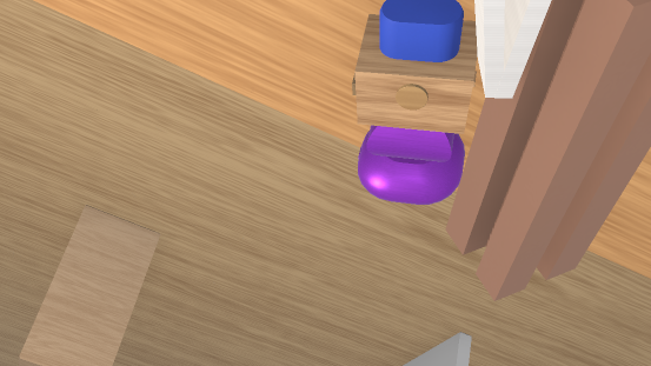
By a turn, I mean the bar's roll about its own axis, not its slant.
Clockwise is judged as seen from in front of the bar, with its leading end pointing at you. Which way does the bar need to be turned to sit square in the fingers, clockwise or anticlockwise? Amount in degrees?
24° anticlockwise

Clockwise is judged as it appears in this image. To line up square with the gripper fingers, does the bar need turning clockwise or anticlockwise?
clockwise

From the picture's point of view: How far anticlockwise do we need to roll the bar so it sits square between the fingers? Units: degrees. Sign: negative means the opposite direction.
-24
